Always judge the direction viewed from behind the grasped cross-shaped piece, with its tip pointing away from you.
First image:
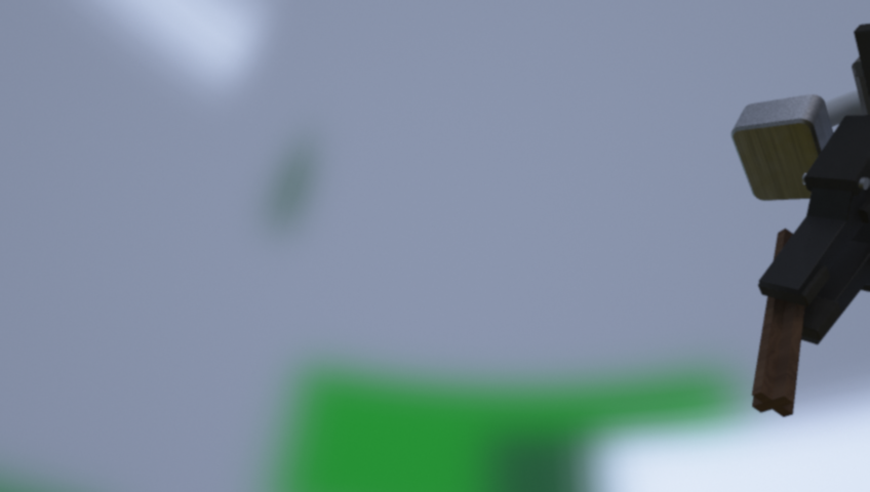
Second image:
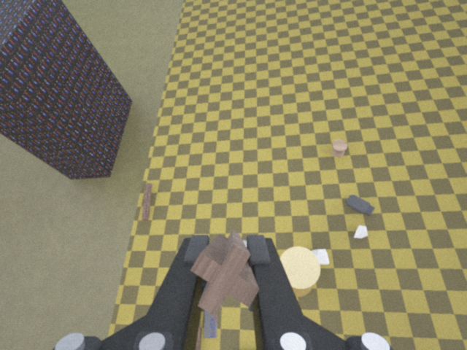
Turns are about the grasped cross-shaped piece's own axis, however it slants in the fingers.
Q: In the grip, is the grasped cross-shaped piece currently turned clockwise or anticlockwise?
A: Clockwise
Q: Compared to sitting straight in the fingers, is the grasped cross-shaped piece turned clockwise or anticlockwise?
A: Clockwise
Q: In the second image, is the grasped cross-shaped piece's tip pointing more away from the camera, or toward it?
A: Away
